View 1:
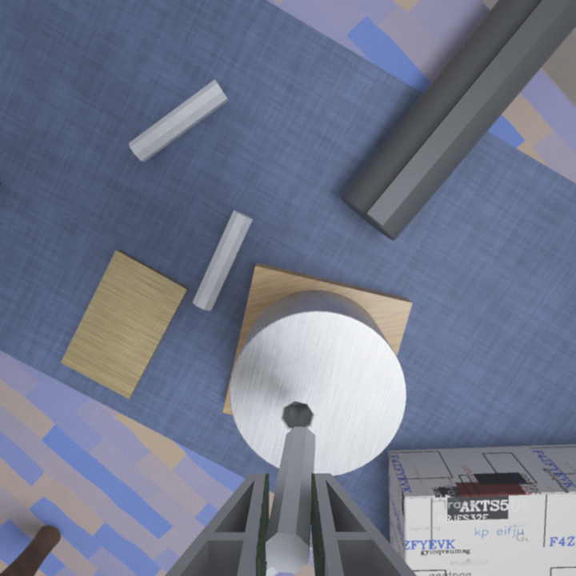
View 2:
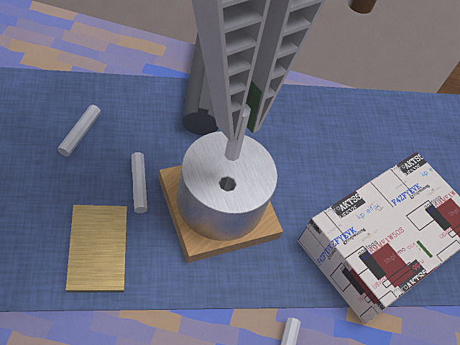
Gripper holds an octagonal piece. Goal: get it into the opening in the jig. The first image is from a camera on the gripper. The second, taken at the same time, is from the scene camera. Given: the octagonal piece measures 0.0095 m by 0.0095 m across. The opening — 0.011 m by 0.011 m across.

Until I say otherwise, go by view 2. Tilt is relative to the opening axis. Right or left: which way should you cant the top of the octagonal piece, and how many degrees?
Right, 3 degrees
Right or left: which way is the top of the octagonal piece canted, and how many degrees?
Left, 3 degrees
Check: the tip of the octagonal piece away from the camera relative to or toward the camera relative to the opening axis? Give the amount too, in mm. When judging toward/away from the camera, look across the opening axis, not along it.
Away, 4.7 mm
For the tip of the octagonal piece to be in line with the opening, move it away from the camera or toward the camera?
Toward
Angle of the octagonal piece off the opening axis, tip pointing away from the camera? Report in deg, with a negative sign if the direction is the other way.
2
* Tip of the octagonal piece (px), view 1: (300, 440)
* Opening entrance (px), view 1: (297, 416)
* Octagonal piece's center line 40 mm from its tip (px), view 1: (289, 526)
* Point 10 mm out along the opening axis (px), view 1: (297, 429)
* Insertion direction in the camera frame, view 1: [0.04, -0.18, 0.98]
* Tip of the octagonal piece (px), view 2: (232, 154)
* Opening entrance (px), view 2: (227, 183)
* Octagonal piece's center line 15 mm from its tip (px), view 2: (235, 141)
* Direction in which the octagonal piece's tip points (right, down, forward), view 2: [-0.12, 0.51, 0.85]
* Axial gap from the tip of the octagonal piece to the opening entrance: 27.7 mm
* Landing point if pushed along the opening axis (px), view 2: (225, 176)
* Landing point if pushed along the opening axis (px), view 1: (301, 403)
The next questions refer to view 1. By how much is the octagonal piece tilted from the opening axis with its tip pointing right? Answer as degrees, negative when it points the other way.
3
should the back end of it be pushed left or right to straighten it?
right
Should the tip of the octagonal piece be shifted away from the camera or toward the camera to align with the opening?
Away
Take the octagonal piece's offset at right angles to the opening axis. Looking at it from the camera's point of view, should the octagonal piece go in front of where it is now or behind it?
behind
